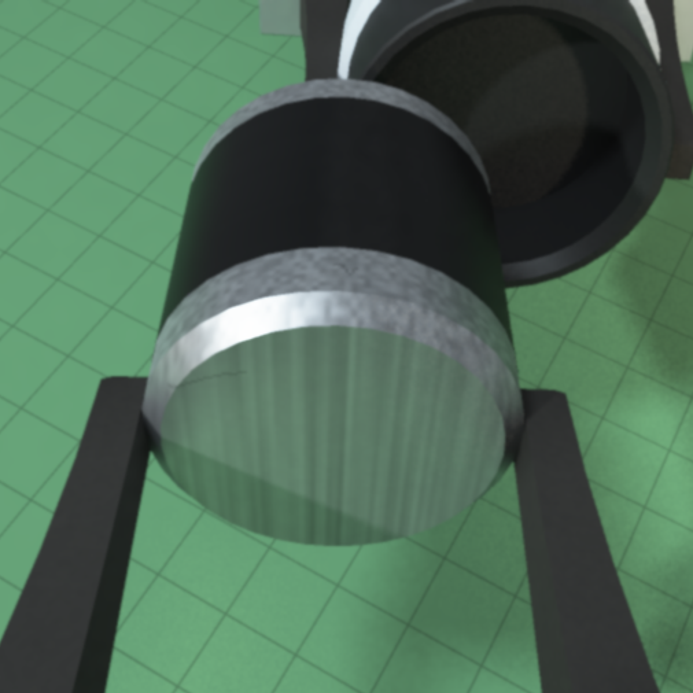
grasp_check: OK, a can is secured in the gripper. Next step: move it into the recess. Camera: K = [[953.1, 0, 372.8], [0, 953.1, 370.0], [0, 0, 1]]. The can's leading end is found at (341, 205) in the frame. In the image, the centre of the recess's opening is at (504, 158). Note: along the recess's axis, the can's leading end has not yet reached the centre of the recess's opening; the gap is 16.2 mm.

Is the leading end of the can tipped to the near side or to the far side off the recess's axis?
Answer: near side
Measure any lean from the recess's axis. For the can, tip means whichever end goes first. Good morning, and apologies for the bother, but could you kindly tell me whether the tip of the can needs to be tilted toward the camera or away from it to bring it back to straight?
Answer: Away
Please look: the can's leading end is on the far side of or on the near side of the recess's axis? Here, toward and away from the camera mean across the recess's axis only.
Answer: near side
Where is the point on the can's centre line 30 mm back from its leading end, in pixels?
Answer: (335, 383)
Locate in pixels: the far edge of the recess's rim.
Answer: (497, 271)
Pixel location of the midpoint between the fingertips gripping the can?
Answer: (335, 401)
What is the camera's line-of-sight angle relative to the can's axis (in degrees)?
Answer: 36°
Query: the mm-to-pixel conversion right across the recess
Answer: 7.4
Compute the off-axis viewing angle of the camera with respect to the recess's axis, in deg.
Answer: 30°
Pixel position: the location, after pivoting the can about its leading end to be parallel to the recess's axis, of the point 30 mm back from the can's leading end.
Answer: (322, 370)
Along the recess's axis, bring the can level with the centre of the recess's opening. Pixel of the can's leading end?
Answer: (349, 140)
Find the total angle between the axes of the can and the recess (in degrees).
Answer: 4°
